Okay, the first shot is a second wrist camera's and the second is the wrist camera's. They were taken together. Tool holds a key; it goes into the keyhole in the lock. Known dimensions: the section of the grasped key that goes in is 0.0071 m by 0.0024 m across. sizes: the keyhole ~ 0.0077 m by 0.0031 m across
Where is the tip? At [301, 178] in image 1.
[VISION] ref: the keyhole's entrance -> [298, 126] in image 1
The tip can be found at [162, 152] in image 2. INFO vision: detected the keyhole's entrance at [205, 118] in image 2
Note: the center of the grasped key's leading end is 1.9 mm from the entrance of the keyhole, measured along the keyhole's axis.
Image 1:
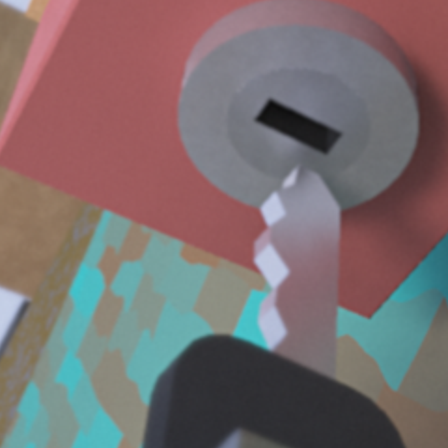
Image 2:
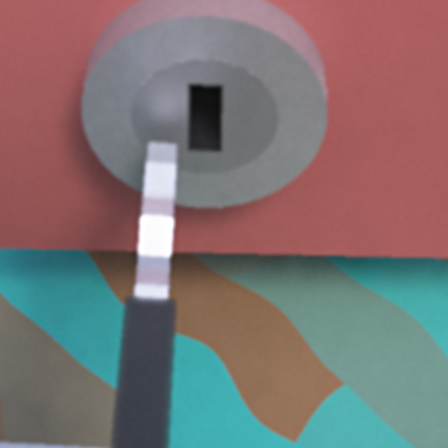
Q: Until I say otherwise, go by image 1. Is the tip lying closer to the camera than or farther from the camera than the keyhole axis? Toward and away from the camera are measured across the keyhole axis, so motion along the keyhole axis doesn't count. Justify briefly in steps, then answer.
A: Image 1: tip at [301, 178], keyhole at [298, 126]
Image 2: tip at [162, 152], keyhole at [205, 118]
Let g be the gap along the axis, d the offset away from image 1's camera, and s the offset to the right in image 1
s ≈ 0.5 mm
In image 1 it looks 4.7 mm out along the axis: 0.62 g + 0.79 d = 4.7
In image 2 it looks -3.7 mm across the axis (right is positive): -0.89 d + 0.46 s = -3.7
Solving: g = 2.0 mm, d = 4.4 mm
Final answer: farther
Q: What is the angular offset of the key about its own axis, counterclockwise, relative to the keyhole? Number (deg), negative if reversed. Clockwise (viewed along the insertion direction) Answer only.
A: -4
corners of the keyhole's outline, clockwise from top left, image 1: [269, 97], [343, 133], [326, 155], [253, 120]
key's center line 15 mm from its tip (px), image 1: [294, 295]
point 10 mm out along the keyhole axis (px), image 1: [293, 199]
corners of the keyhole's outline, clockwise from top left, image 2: [187, 83], [223, 84], [221, 151], [187, 150]
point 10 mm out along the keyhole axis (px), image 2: [202, 194]
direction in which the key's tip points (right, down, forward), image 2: [-0.02, -0.70, 0.72]
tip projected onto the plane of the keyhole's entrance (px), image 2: [163, 138]
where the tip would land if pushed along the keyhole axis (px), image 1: [302, 164]
